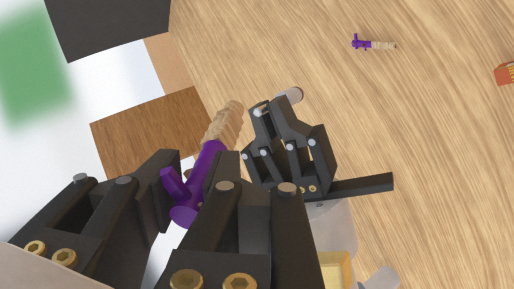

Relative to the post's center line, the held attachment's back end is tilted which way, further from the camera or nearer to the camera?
nearer
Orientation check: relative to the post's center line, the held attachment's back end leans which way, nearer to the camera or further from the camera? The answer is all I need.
nearer
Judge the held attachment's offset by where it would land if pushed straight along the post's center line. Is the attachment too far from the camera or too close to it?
Too close to the camera, by 2.8 mm.
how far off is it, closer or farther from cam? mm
closer, 2.8 mm
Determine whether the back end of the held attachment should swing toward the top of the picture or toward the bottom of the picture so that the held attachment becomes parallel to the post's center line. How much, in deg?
21° up
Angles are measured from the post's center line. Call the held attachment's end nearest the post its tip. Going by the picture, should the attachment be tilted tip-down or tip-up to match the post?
tip-down
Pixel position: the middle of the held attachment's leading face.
(233, 109)
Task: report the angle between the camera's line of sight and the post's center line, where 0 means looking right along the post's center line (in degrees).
29
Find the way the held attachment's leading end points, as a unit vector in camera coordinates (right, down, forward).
[0.13, -0.56, 0.82]
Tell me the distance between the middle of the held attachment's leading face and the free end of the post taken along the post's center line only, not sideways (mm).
25.9
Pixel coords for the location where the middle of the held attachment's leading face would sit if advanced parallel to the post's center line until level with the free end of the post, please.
(256, 100)
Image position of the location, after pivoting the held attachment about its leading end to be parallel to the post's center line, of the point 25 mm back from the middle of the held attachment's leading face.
(204, 120)
